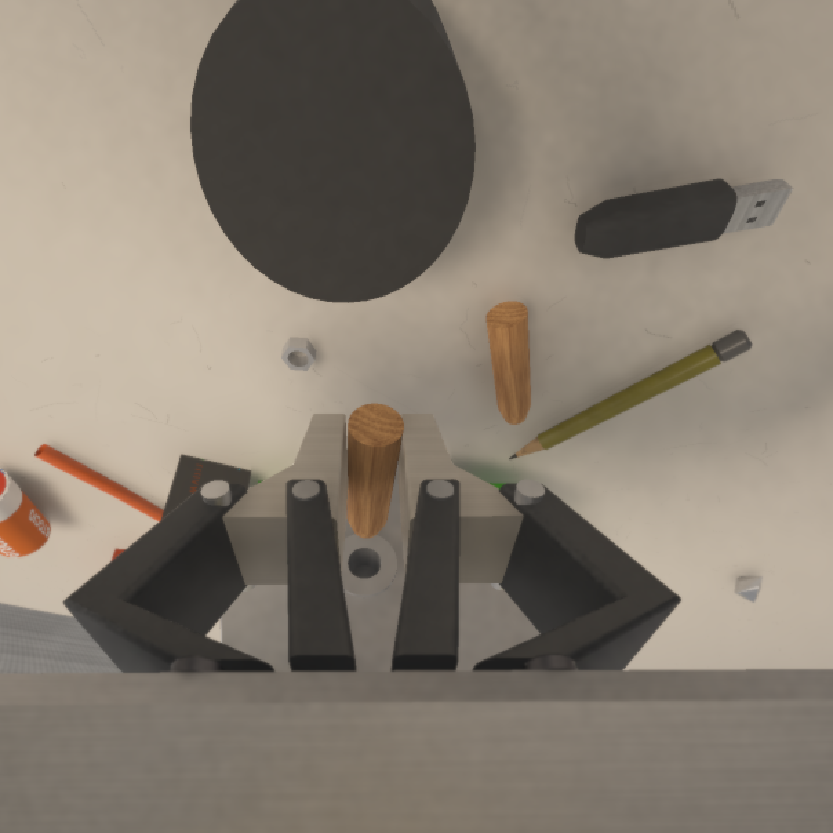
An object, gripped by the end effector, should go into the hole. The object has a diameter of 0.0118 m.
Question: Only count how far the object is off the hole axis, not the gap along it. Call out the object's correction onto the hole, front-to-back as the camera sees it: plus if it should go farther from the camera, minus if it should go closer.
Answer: +3 mm
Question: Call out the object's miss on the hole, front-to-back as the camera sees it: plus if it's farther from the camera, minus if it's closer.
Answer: -3 mm
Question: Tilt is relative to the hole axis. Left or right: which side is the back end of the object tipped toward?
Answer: Right
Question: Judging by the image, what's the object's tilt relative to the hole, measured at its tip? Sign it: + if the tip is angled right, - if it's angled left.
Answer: -1.8°
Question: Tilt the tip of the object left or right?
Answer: Right
